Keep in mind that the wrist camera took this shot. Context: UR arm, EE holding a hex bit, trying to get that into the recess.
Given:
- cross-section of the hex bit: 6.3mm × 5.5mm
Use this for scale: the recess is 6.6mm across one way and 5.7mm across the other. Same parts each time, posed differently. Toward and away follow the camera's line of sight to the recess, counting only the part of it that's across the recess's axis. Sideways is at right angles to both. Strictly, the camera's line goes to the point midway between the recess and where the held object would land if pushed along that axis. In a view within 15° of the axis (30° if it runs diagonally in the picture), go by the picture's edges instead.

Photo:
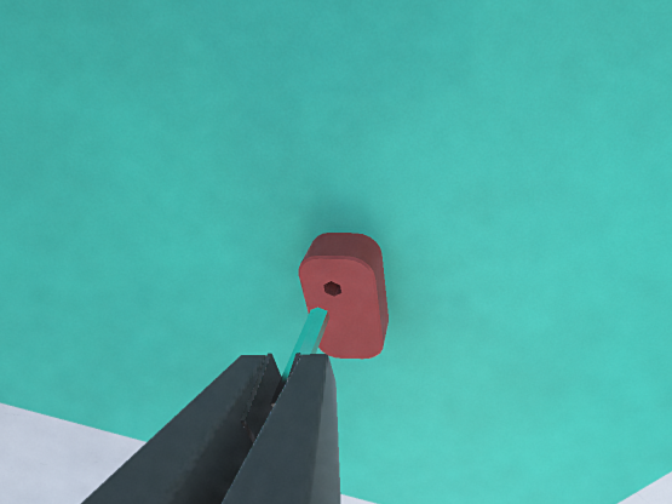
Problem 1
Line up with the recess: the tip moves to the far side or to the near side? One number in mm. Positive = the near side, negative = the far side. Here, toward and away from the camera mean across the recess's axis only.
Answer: 1.4

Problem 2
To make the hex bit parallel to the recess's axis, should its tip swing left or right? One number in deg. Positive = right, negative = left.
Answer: -0.2
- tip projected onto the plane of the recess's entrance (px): [329, 291]

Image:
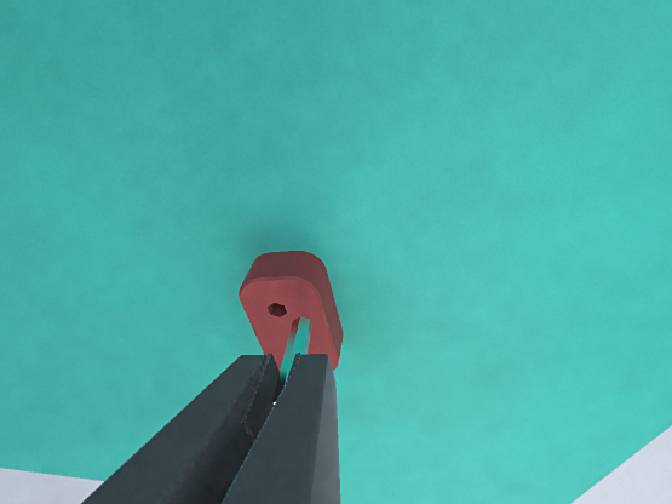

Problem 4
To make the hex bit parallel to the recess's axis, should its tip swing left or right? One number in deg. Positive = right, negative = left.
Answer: 2.1
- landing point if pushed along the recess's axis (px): [306, 311]

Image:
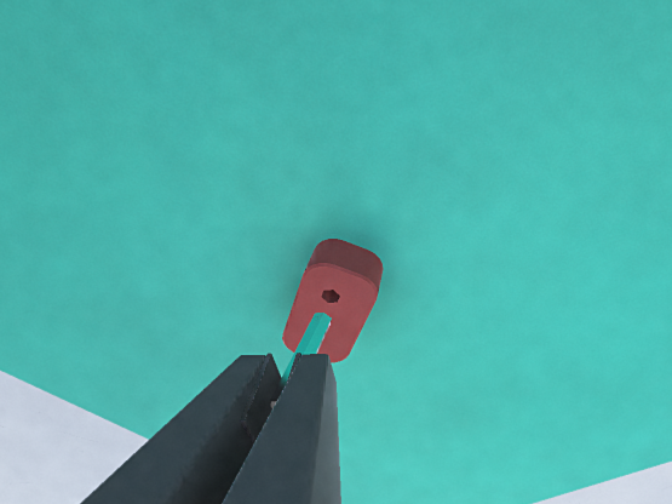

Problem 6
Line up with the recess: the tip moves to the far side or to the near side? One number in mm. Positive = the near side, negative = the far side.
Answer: -0.1

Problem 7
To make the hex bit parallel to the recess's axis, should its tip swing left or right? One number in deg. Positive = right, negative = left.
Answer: -5.3
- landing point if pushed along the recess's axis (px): [330, 296]

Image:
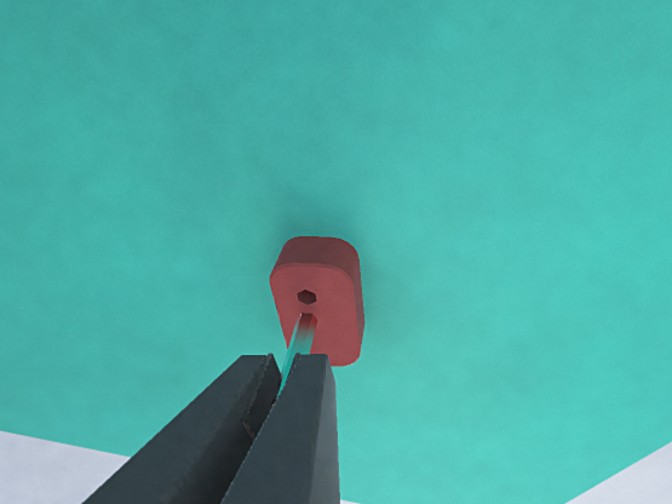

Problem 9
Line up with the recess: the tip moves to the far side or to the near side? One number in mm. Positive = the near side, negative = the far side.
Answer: 6.1

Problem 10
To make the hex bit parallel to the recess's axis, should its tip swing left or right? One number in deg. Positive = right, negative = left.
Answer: 1.3
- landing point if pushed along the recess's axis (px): [309, 312]

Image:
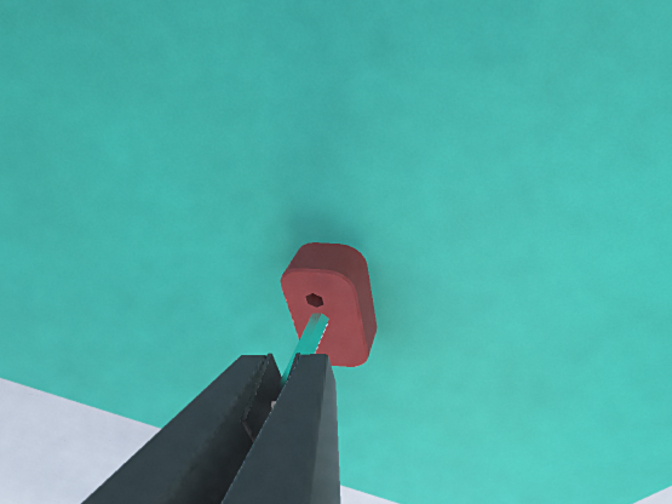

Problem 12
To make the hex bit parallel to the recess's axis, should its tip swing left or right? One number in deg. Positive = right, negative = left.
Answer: 0.7
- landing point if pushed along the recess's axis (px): [328, 302]

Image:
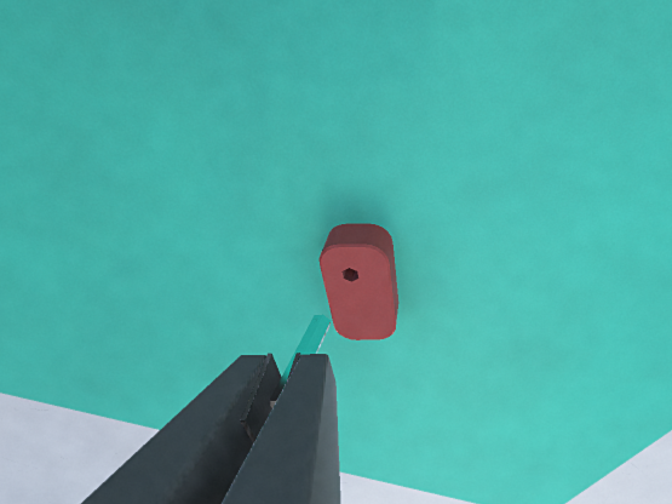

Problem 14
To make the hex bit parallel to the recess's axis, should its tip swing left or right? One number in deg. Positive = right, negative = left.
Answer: -6.3
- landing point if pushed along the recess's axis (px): [337, 273]

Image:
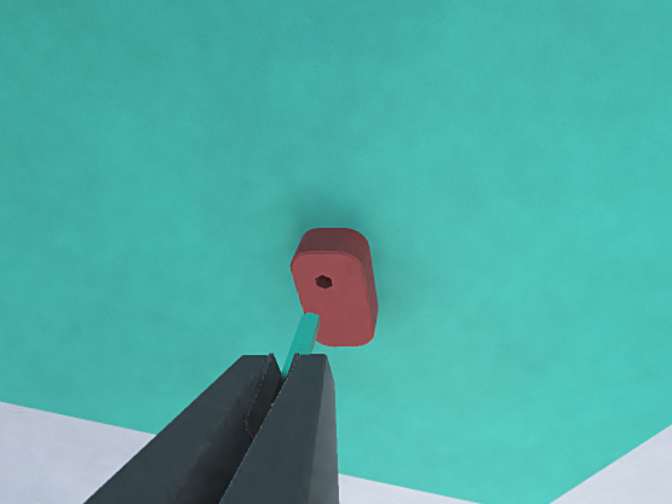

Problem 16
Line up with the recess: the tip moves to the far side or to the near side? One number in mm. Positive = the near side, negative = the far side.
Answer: 0.0

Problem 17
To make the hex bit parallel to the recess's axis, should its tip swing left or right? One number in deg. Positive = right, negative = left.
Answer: 0.0
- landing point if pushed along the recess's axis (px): [323, 282]

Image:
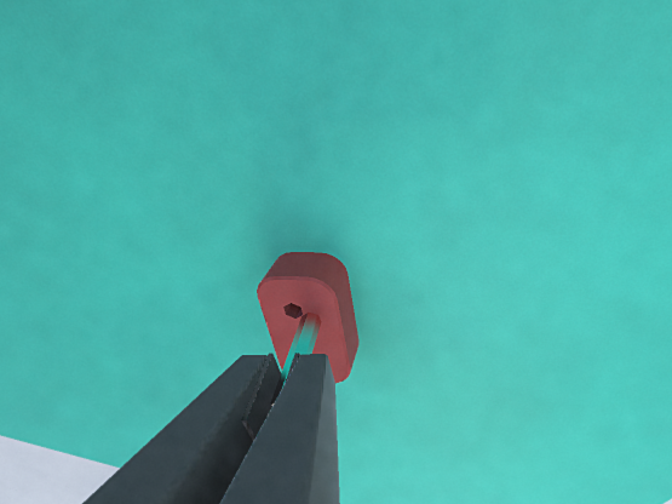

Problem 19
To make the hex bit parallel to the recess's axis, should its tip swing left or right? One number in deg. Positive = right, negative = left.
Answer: 5.2
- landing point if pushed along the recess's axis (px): [313, 315]
